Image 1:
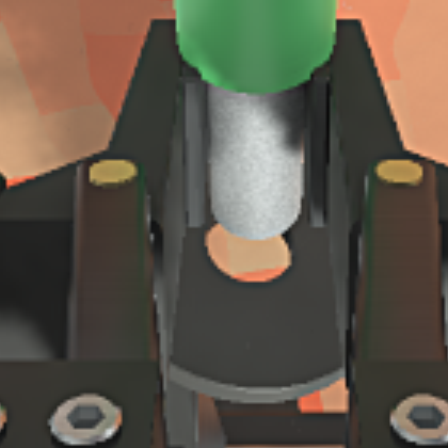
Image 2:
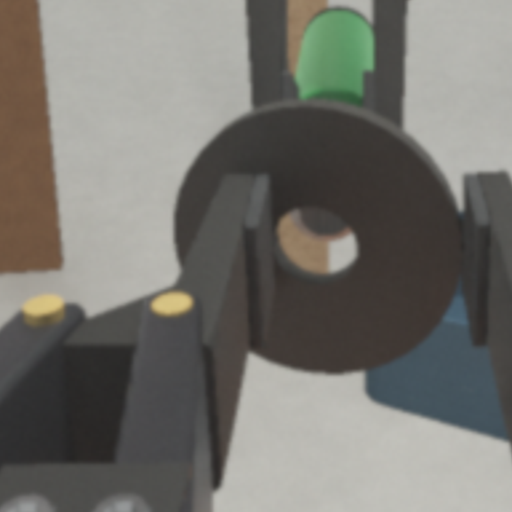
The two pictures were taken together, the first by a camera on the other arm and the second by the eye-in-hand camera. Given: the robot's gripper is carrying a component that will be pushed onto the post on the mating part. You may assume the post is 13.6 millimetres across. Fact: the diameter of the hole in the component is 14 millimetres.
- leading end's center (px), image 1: (250,241)
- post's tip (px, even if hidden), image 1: (256,207)
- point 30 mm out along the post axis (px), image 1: (256,306)
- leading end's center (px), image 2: (319,235)
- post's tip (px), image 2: (326,211)
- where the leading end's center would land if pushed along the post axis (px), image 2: (321,211)
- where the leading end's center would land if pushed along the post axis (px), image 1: (250,207)
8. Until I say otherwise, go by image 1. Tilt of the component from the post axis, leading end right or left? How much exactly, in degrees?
right, 10 degrees
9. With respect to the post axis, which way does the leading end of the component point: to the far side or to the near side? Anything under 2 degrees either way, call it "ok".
ok
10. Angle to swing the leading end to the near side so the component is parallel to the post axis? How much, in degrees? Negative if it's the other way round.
0
